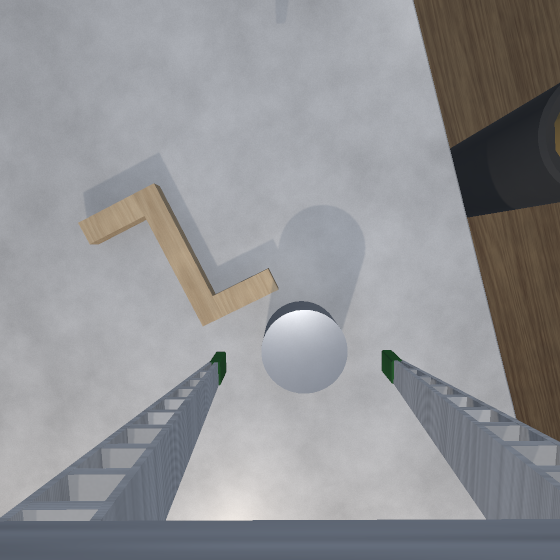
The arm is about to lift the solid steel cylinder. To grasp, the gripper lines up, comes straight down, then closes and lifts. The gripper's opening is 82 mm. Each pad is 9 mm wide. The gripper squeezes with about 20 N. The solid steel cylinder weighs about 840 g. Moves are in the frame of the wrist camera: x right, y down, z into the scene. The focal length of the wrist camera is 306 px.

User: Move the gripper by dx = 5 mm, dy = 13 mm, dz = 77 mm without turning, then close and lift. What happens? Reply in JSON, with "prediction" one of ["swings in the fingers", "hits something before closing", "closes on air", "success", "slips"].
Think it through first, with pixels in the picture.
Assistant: Open fingertips: (249, 351) and (354, 350)
Their height above the table: 15 mm
Way in: clear.
The fingers overlap it by 21 mm from their tips.
Width at the pads: 60 mm
Once gripped, the pads press on it about 5° from head-on.
Weight: about 840 g
Center of mass: (302, 344), 6 mm horizontally from the middle of where it's gripped
The pads can hold that.
Answer: {"prediction": "success"}
